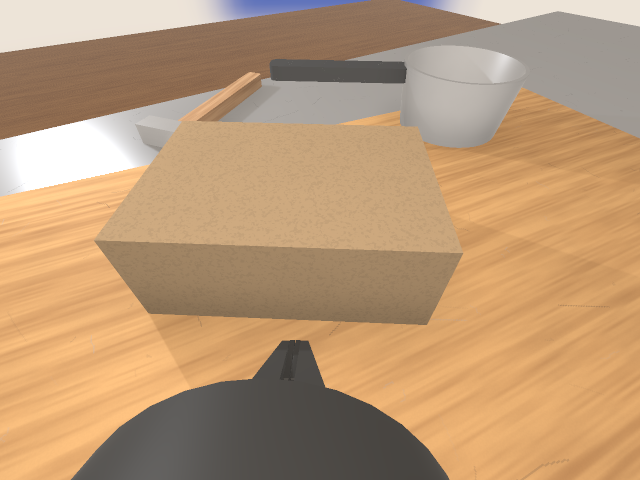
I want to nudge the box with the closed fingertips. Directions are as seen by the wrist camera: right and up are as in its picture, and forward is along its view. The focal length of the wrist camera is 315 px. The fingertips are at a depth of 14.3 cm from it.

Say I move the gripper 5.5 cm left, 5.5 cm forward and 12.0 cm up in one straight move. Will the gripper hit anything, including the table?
Yes
